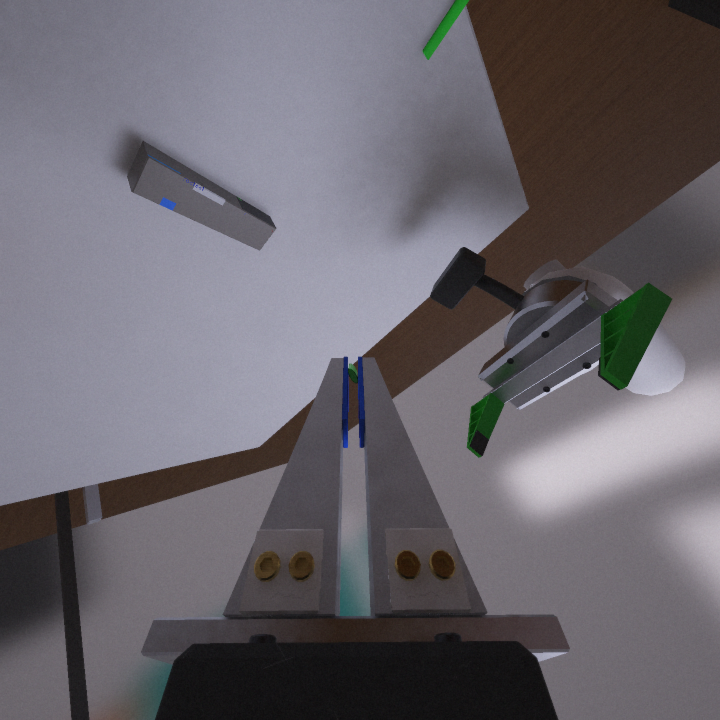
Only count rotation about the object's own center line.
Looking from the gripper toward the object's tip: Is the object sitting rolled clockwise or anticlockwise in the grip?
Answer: anticlockwise

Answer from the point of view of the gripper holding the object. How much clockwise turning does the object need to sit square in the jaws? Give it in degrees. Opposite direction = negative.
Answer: 29

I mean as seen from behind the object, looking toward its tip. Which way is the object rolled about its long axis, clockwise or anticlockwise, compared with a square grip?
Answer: anticlockwise
